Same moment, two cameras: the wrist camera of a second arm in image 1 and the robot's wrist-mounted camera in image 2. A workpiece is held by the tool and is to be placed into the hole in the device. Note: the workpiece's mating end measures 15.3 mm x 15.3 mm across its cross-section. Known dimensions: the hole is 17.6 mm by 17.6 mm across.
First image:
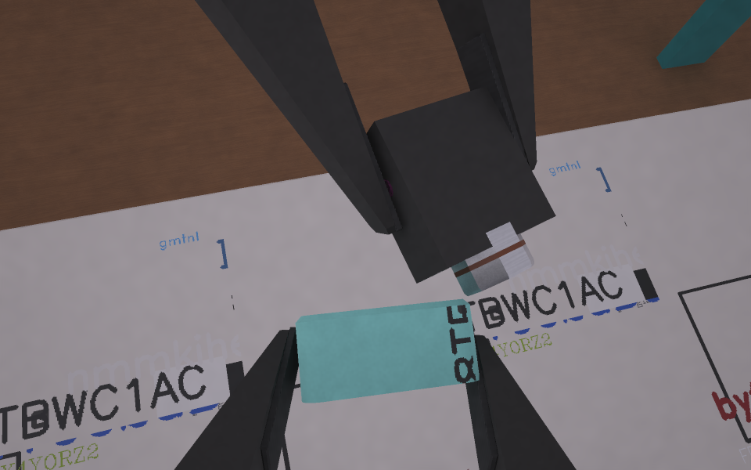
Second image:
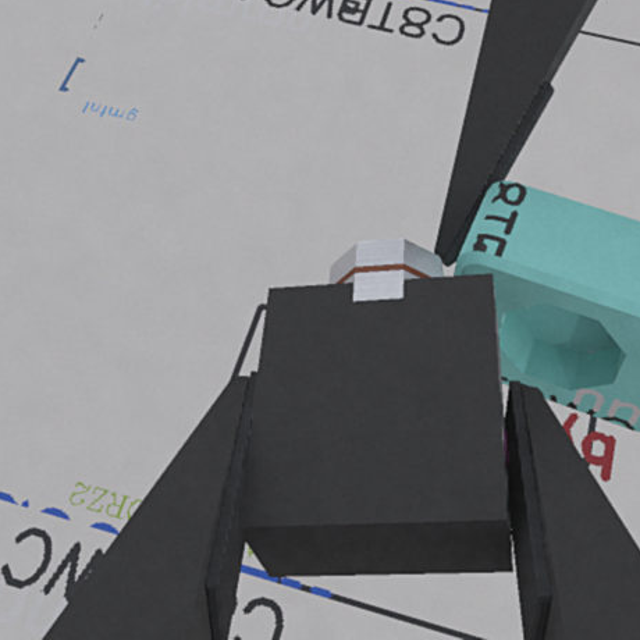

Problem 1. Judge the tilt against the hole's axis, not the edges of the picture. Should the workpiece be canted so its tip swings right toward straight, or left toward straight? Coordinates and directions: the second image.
Right
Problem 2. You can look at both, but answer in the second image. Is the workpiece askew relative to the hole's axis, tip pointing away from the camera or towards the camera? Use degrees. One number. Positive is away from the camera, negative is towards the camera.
0
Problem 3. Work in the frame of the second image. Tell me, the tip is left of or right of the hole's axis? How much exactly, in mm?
26.0 mm left
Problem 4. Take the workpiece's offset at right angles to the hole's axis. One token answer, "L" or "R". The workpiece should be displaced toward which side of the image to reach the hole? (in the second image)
R
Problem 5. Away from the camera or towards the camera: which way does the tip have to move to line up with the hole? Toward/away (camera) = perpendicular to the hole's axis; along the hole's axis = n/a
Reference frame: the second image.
Away
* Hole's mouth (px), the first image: (379, 308)
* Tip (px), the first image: (501, 280)
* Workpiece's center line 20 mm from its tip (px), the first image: (458, 196)
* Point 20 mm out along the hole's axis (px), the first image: (369, 218)
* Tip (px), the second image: (388, 272)
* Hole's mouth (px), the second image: (558, 348)
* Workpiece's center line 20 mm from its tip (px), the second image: (384, 399)
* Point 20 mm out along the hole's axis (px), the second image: (522, 467)
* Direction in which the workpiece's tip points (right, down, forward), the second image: [0.04, -0.76, 0.65]
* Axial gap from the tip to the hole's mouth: 3.1 mm
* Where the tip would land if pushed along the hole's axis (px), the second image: (396, 257)
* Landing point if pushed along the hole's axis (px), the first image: (503, 294)
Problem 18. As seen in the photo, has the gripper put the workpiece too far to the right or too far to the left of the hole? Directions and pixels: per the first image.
It has put it too far to the right.
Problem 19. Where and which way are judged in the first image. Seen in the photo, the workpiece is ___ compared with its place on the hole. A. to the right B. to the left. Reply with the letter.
A
